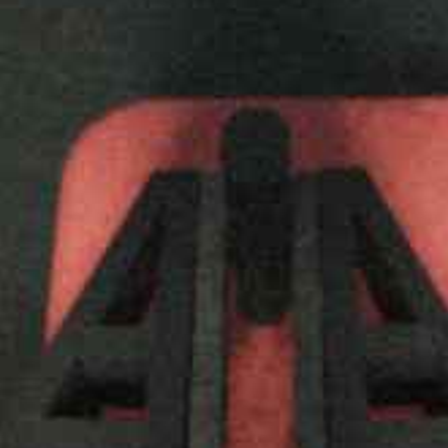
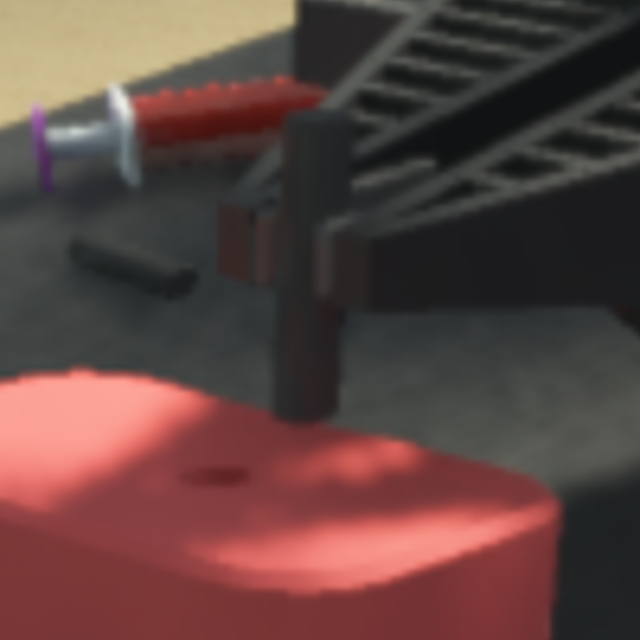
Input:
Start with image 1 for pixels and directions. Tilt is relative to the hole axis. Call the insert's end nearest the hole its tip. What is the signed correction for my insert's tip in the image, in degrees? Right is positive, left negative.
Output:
-3°
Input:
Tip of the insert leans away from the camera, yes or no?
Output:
No
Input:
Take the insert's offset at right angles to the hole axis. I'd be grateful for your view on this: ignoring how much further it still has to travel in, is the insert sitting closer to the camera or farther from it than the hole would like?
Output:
closer
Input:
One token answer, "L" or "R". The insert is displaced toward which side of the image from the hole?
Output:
L
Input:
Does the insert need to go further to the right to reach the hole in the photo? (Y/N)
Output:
Y
